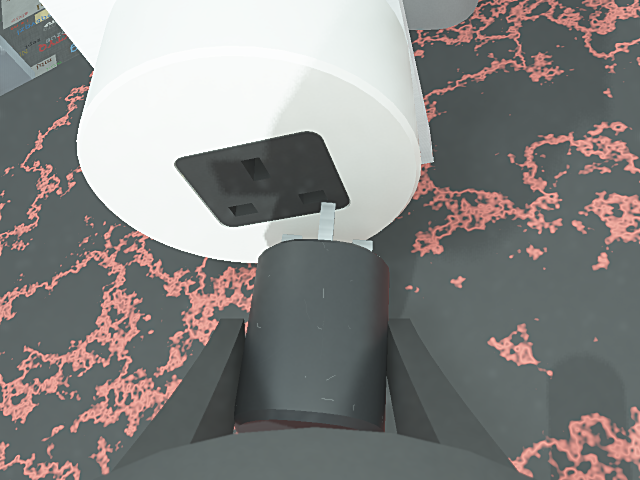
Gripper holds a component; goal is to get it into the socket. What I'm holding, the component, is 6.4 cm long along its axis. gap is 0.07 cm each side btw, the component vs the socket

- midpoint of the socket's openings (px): [266, 185]
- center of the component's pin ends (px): [327, 223]
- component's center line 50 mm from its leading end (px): [312, 384]
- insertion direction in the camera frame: [0.00, -0.86, 0.52]
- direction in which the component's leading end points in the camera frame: [0.09, -0.86, 0.51]
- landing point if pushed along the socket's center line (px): [327, 214]
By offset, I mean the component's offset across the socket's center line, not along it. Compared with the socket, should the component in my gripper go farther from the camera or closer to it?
It should go closer to the camera.
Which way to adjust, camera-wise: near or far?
Near.
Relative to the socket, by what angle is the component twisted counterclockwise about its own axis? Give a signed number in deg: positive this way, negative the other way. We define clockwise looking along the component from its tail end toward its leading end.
-17
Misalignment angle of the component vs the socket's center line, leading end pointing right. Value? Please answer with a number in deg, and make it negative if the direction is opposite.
5
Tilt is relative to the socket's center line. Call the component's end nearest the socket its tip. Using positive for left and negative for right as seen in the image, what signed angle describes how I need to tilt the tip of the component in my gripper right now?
5°
